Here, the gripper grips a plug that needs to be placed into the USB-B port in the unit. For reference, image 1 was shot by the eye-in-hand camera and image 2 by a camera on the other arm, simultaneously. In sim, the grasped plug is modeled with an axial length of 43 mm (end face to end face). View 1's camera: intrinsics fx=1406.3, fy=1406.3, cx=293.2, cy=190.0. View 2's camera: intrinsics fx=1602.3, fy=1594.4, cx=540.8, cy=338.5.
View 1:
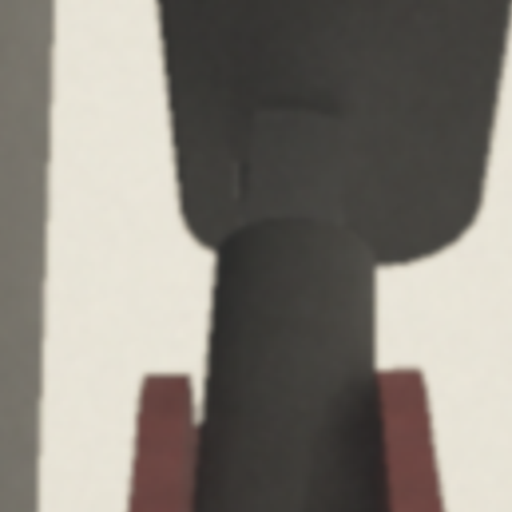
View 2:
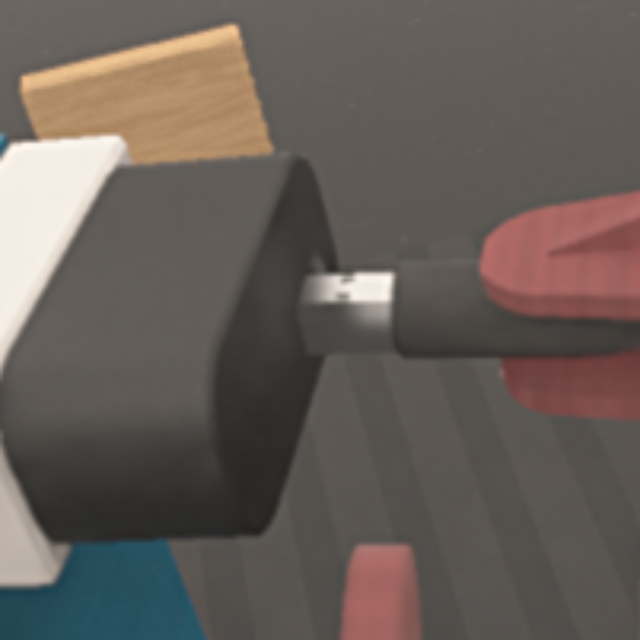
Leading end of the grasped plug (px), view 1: (300, 140)
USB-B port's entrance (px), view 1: (283, 195)
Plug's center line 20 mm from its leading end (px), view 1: (291, 350)
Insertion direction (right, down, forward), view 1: [-0.02, -0.78, 0.63]
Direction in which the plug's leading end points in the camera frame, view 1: [0.04, -0.78, 0.63]
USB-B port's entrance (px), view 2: (317, 286)
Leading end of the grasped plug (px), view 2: (305, 312)
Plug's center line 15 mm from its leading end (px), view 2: (423, 310)
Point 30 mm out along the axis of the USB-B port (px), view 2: (544, 271)
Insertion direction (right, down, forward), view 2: [-0.99, 0.06, 0.16]
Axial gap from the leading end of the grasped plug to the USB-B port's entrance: 0.4 mm
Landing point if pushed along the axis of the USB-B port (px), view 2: (302, 312)
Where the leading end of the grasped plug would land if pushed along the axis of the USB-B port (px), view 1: (300, 137)

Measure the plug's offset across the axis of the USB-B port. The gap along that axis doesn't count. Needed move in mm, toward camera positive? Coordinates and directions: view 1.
-7.5 mm

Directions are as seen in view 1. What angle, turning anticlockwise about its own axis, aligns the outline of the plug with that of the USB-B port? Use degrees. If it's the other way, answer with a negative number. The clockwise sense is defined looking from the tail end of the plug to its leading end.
0

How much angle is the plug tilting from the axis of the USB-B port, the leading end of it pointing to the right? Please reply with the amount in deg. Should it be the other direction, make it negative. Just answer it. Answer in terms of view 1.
3

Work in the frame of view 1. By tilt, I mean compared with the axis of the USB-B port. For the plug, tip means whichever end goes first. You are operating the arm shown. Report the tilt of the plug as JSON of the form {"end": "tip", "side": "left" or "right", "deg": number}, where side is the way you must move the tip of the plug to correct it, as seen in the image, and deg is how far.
{"end": "tip", "side": "left", "deg": 3}

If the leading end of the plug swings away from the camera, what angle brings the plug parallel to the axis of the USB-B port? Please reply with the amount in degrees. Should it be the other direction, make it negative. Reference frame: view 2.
2

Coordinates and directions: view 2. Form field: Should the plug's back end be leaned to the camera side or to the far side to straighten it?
The back end should be leaned 2° to the camera side.
